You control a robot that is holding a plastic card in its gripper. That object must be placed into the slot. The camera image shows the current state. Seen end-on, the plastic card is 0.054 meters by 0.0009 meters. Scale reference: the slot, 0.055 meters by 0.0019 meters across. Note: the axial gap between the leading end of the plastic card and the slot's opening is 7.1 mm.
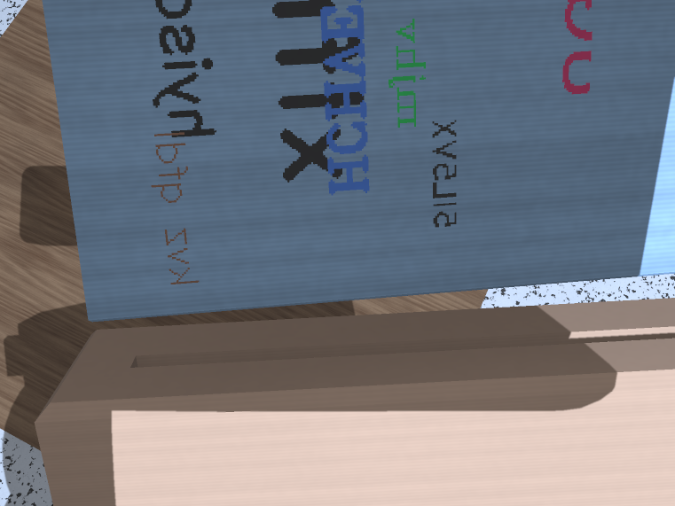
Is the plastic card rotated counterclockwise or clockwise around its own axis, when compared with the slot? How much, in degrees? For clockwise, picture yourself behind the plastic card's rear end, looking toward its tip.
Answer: Counterclockwise, 6°
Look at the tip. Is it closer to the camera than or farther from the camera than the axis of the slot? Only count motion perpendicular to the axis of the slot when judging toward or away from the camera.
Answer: Closer
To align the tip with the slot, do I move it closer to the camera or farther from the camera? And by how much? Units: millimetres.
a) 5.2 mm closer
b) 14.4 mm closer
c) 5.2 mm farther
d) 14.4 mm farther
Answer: c
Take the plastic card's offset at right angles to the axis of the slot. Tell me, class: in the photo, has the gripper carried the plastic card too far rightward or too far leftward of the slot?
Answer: It has carried it too far rightward.
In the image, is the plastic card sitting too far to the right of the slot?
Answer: Yes
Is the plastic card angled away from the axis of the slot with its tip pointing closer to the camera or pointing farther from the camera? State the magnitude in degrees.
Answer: Closer, 5°
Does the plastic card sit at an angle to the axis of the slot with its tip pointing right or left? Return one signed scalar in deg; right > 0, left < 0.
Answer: 1
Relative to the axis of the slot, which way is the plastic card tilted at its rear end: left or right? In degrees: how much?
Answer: Left, 1°
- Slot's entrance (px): [479, 342]
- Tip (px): [493, 287]
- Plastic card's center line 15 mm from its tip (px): [496, 60]
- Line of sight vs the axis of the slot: 62°
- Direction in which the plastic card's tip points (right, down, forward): [0.05, 0.97, 0.25]
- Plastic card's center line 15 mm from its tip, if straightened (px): [501, 61]
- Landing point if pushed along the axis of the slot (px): [490, 377]
